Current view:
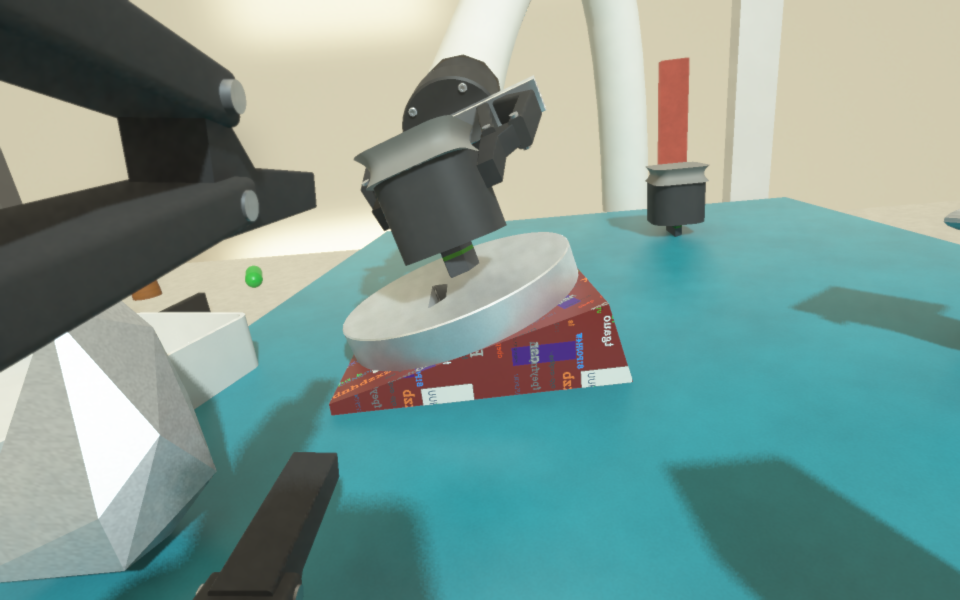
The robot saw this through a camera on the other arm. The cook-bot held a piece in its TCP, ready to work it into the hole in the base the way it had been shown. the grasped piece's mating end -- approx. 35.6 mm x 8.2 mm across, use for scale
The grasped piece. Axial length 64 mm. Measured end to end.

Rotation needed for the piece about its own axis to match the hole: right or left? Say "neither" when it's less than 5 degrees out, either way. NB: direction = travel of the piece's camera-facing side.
right

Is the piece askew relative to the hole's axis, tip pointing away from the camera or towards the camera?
towards

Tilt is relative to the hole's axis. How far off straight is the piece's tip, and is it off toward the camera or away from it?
10°, toward the camera

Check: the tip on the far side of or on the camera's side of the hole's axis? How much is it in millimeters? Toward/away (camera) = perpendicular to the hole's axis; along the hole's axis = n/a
camera's side, 10.3 mm

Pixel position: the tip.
[467, 269]

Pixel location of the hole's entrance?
[438, 293]

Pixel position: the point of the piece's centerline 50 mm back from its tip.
[428, 171]

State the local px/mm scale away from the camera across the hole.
0.5

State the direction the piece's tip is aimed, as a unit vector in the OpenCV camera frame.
[0.37, 0.92, 0.14]

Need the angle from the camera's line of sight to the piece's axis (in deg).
86 degrees

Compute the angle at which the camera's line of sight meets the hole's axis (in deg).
75 degrees

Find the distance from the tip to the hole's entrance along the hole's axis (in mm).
8.6 mm

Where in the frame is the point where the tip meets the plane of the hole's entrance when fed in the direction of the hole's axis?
[473, 285]

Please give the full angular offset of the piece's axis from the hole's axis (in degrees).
10 degrees
